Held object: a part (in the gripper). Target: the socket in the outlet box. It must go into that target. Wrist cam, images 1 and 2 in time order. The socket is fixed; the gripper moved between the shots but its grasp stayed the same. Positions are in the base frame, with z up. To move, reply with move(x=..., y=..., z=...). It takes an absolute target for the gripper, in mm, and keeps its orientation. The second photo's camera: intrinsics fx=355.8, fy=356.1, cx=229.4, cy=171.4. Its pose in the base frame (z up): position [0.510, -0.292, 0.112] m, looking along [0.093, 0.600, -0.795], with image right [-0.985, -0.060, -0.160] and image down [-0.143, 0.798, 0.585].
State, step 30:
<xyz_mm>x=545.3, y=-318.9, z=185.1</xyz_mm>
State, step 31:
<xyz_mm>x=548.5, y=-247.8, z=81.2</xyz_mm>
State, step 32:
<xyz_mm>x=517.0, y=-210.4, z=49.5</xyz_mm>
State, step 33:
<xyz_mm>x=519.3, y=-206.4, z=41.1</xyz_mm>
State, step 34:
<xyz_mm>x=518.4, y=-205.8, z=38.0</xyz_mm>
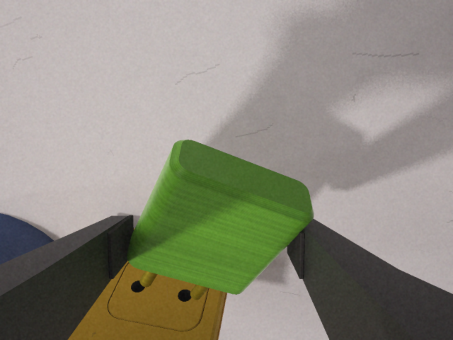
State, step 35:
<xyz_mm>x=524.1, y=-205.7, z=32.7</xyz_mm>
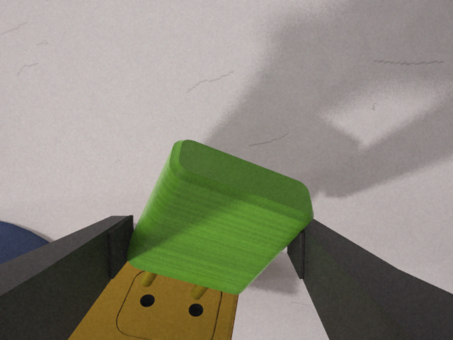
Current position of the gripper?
x=524.1, y=-205.7, z=32.7
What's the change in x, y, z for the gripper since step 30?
x=-21.2, y=113.2, z=-152.4
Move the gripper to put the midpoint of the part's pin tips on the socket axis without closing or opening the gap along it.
move(x=524.1, y=-205.7, z=32.7)
